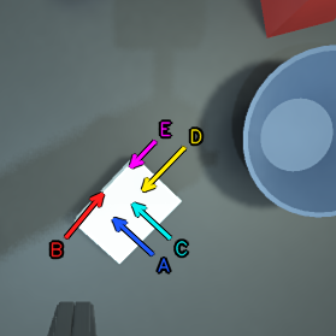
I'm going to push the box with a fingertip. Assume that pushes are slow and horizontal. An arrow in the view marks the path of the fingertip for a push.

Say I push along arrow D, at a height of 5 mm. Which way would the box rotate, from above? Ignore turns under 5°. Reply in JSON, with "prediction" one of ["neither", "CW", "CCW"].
{"prediction": "neither"}
